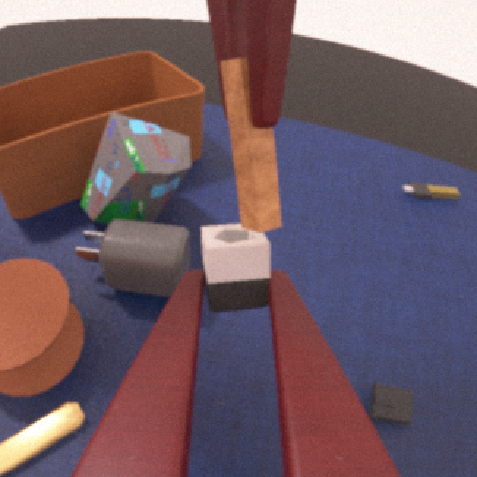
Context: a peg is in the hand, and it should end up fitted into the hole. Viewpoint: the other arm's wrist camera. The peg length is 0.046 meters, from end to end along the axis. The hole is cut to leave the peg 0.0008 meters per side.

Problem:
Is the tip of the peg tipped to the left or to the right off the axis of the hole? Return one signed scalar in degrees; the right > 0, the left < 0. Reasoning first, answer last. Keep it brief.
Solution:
Tip at (262, 224)
30 mm back along its center line: (250, 118)
If it were straight, that would be at (262, 117)
The difference has a component of 11.4 px to the left
At about 3.89 px/mm, that's 11.4 / 3.89 = 2.9 mm
Its back end leans asin(2.9 / 30) = 6° that way, so its tip points to the right
Answer: 6
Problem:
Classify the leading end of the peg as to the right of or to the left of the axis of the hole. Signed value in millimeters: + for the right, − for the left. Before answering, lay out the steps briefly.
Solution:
Tip at (262, 224), hole at (233, 234)
Gap along the axis ≈ 7.4 mm
Pushed straight in, it lands at (262, 248)
Its miss has a component of 28.4 px to the right
Scale that way ≈ 3.3 px/mm
Offset = 28.4 / 3.3 = 8.6 mm
Answer: 8.6
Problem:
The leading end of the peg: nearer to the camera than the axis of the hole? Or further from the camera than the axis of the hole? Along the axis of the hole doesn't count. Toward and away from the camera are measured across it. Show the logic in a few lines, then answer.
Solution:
Tip at (262, 224), hole at (233, 234)
Gap along the axis ≈ 7.4 mm
Pushed straight in, it lands at (262, 248)
Its miss has a component of 14.7 px nearer to the camera
Scale that way ≈ 1.27 px/mm
Offset = 14.7 / 1.27 = 11.6 mm
Answer: nearer
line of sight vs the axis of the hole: 68°
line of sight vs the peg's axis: 68°
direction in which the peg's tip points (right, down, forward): [0.12, 0.87, 0.48]
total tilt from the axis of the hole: 6°
